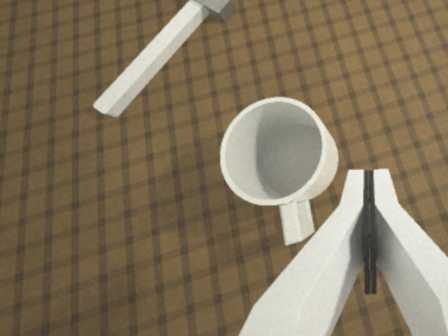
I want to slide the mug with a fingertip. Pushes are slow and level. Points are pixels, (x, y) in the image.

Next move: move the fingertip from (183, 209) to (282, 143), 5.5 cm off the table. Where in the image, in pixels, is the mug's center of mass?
(291, 162)

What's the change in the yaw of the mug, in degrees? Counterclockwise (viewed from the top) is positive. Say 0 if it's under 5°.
-19
